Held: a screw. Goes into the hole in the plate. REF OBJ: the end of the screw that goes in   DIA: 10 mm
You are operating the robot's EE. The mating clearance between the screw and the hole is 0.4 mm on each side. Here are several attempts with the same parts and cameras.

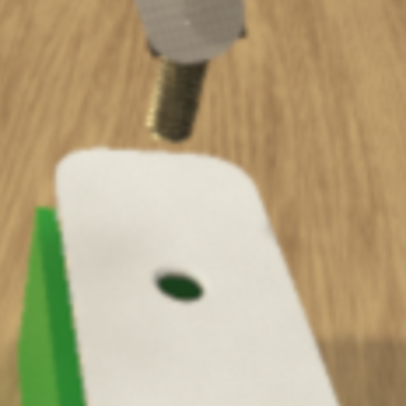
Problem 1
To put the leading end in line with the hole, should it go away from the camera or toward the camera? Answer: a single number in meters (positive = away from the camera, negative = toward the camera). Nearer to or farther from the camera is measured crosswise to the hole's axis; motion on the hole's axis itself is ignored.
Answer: -0.0142
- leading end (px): (169, 130)
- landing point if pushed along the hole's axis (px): (148, 234)
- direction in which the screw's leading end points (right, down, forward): [-0.12, 0.74, 0.66]

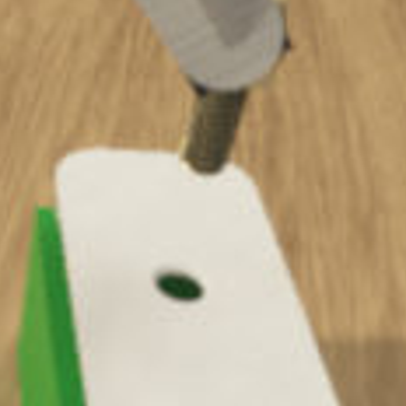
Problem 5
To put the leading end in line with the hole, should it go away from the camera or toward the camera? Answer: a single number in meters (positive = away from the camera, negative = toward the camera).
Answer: -0.0017
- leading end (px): (202, 159)
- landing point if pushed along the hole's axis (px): (175, 276)
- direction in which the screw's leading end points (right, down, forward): [-0.11, 0.64, 0.76]

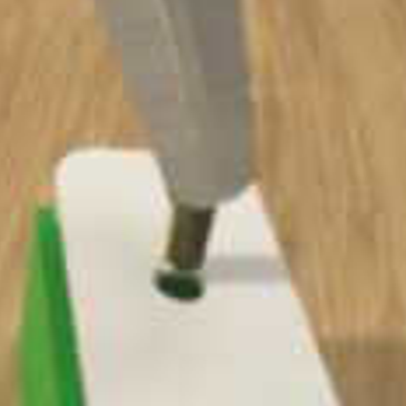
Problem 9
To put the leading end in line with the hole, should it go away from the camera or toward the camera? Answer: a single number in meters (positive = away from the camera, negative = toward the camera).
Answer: -0.0040
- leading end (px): (181, 260)
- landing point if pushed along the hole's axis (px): (178, 270)
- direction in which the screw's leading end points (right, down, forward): [-0.12, 0.79, 0.60]

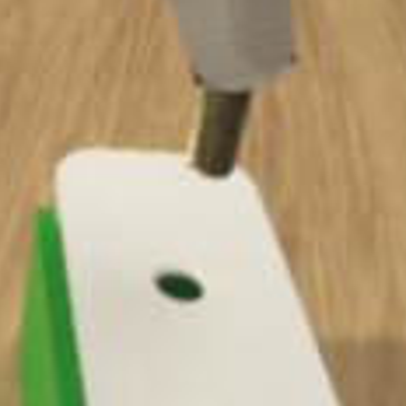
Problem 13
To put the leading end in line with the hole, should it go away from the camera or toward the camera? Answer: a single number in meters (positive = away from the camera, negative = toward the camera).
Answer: 0.0000
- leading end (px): (209, 166)
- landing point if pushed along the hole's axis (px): (182, 282)
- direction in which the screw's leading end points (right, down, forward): [-0.12, 0.79, 0.60]

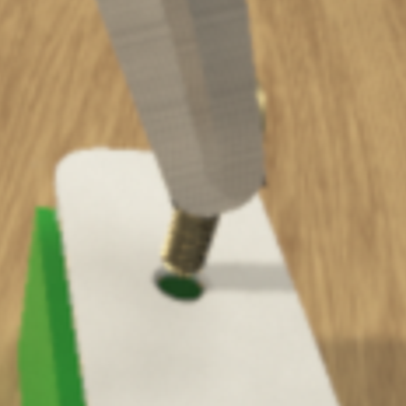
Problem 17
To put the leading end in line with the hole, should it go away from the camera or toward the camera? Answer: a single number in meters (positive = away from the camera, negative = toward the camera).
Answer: -0.0018
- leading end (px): (182, 260)
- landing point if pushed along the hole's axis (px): (178, 276)
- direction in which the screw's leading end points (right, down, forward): [-0.15, 0.74, 0.65]

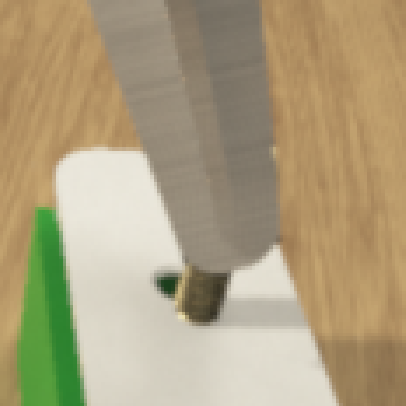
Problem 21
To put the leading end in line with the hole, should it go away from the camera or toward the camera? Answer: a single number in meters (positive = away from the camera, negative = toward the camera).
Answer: 0.0081
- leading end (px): (197, 309)
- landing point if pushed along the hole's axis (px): (197, 311)
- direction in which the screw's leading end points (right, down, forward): [-0.12, 0.74, 0.66]

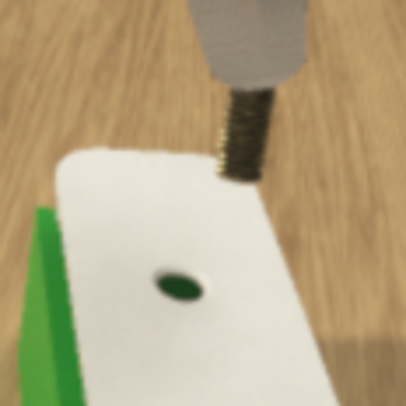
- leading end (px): (238, 177)
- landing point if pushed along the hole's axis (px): (209, 287)
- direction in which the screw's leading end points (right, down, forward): [-0.10, 0.92, 0.38]

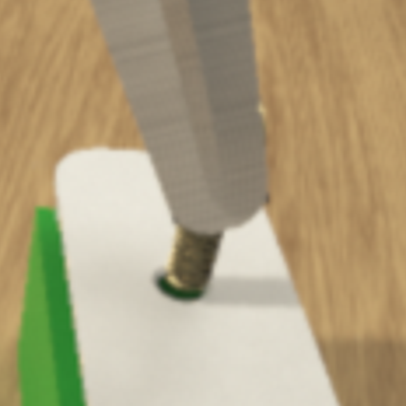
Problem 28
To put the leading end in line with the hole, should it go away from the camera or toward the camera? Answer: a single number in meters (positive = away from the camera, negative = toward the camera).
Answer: 0.0025
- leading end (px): (188, 274)
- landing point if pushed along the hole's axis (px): (184, 290)
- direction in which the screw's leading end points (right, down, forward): [-0.12, 0.73, 0.67]
